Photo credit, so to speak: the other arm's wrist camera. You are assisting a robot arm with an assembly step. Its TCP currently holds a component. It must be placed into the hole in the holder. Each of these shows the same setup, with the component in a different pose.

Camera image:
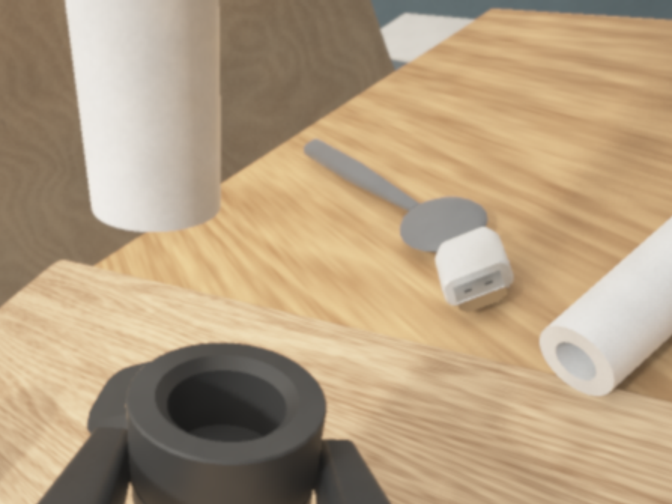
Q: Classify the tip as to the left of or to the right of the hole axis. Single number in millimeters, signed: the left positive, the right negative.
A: 12.0

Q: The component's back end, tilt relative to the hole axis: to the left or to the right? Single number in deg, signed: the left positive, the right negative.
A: 2
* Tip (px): [157, 205]
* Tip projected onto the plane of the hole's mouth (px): [160, 350]
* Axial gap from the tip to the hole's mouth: 27.8 mm

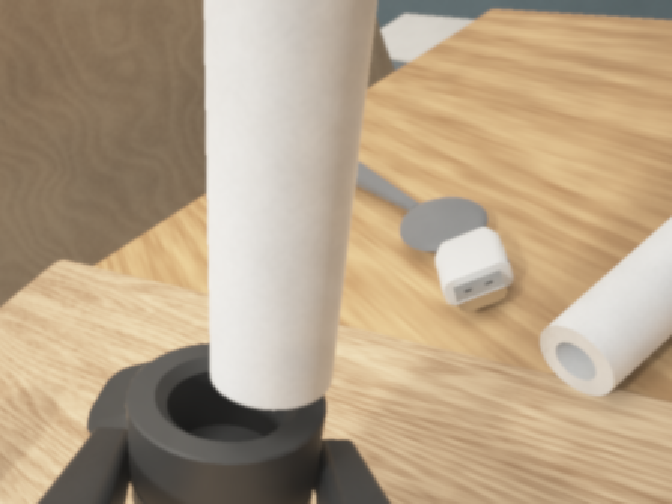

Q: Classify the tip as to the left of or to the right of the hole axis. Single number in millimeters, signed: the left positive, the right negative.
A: -7.3

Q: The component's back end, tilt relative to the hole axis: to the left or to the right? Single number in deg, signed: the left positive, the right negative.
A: 2
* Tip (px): [271, 372]
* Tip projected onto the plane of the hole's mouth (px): [268, 401]
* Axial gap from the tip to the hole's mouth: 6.2 mm

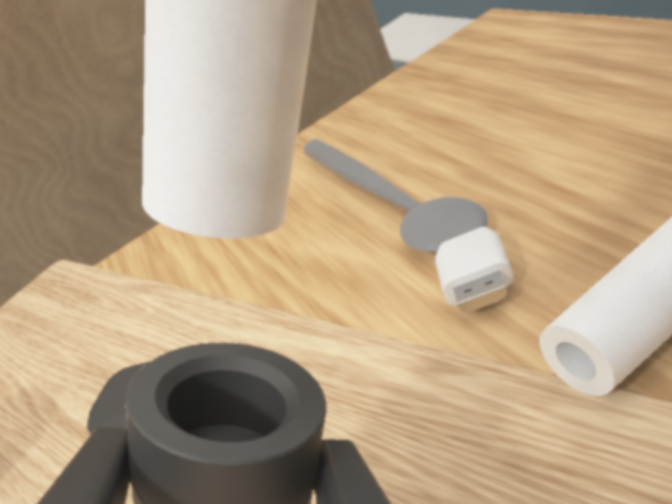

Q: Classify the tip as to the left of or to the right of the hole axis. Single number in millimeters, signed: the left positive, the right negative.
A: 3.2

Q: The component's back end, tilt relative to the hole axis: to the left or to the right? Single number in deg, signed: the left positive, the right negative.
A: -3
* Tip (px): [214, 207]
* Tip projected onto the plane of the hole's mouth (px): [209, 392]
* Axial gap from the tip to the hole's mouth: 33.1 mm
